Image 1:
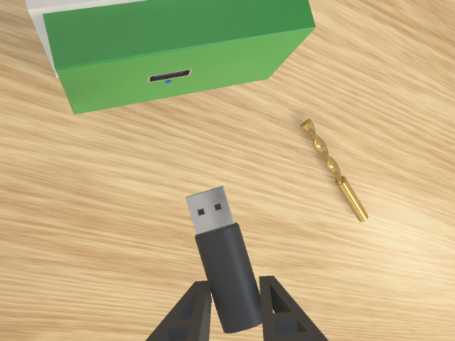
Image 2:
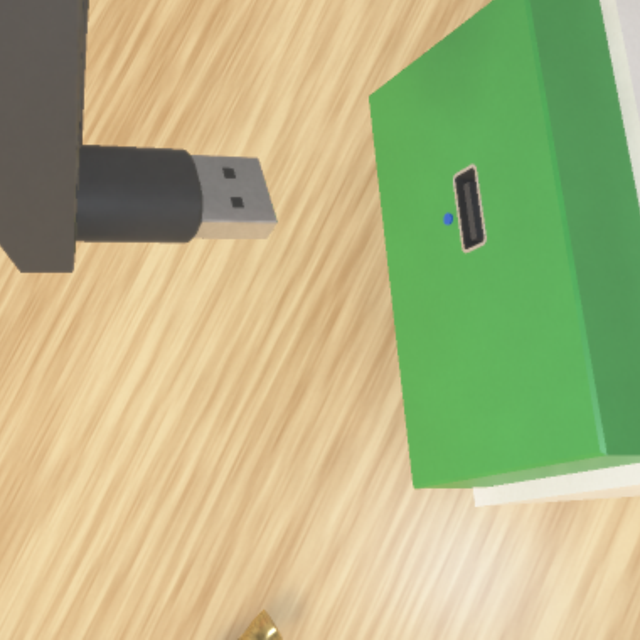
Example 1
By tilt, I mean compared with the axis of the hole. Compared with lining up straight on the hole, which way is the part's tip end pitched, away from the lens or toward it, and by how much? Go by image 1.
Toward the lens, 2.8°

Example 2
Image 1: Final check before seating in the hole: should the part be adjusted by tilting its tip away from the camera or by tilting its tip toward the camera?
It should be adjusted by tilting its tip 2.8° away from the camera.

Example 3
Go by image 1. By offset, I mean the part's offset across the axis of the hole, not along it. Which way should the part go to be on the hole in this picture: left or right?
left

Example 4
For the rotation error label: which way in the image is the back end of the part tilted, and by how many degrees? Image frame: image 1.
Right, 2.7°

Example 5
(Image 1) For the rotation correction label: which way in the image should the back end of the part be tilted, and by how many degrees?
Left, 2.7°

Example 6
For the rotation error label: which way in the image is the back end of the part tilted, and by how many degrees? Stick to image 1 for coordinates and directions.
Right, 2.7°
